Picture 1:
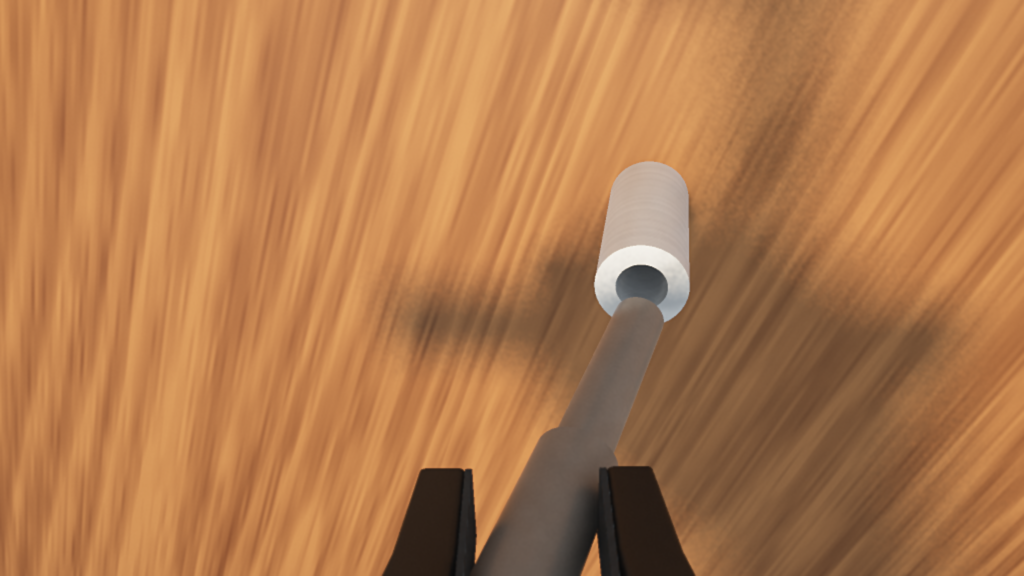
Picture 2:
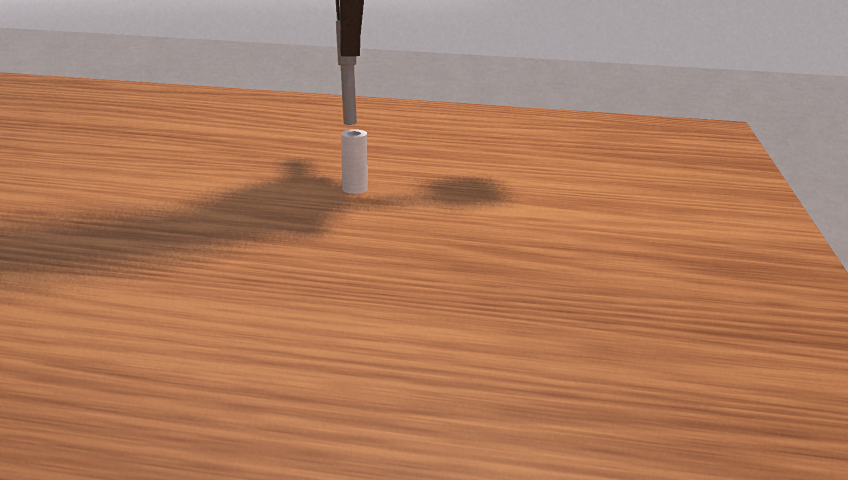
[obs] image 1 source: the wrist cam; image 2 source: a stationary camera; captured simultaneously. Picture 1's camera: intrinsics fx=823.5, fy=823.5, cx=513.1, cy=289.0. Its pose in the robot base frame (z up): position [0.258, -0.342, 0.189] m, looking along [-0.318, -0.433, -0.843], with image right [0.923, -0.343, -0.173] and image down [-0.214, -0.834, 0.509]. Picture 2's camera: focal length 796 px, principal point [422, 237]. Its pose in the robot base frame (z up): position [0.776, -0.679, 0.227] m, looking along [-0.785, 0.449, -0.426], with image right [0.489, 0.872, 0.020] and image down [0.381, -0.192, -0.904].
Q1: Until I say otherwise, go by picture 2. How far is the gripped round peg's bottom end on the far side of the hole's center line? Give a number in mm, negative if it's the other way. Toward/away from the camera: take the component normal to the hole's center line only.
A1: 0
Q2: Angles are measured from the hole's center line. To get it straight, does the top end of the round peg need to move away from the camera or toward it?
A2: Toward
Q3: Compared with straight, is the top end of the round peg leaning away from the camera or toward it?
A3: Away
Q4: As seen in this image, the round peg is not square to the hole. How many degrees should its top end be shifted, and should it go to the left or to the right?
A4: 2 degrees, to the right
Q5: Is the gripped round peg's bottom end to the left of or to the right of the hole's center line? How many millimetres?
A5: 3 mm left
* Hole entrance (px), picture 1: [641, 287]
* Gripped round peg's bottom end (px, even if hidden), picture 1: [639, 317]
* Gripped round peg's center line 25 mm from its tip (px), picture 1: [608, 387]
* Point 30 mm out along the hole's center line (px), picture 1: [634, 368]
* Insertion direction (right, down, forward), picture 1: [0.17, -0.51, 0.84]
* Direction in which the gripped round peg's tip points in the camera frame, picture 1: [0.35, -0.50, 0.79]
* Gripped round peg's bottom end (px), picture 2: [350, 124]
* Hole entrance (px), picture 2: [353, 133]
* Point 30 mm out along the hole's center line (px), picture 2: [353, 96]
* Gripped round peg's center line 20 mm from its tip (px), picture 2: [348, 98]
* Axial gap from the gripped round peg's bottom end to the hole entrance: 8 mm
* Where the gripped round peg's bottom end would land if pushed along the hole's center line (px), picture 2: [350, 133]
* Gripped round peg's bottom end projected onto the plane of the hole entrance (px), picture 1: [641, 298]
